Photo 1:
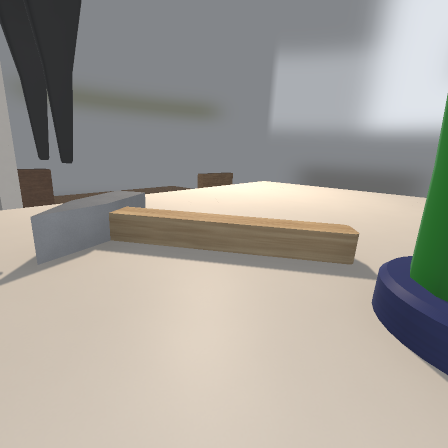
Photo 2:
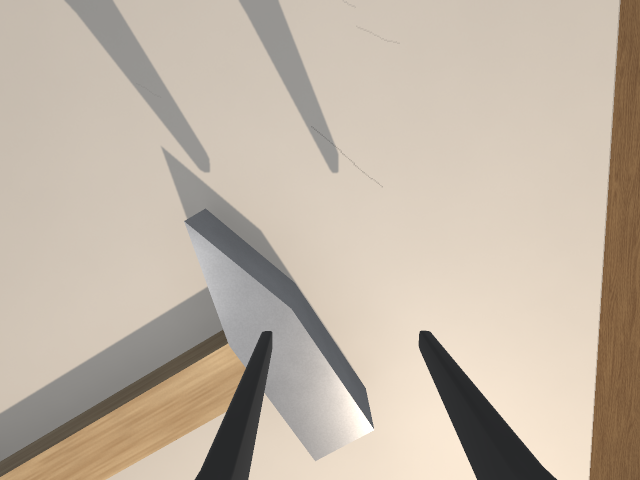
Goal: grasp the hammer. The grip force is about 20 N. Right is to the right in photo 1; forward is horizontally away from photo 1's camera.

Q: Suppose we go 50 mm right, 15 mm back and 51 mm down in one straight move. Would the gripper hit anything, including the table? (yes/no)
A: yes
